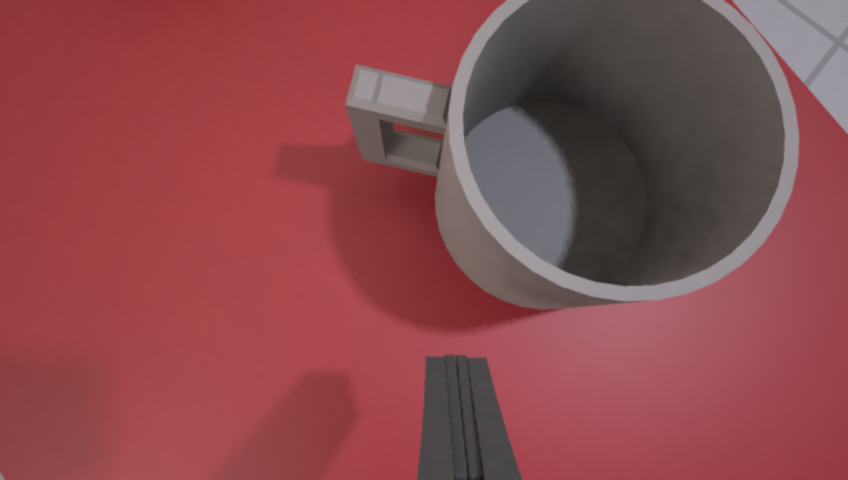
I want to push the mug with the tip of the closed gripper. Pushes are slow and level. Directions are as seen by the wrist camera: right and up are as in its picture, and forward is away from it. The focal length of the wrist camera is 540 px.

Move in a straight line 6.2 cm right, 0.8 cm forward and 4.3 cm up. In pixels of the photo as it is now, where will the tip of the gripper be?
(697, 207)

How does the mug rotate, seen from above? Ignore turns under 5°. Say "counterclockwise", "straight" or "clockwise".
counterclockwise
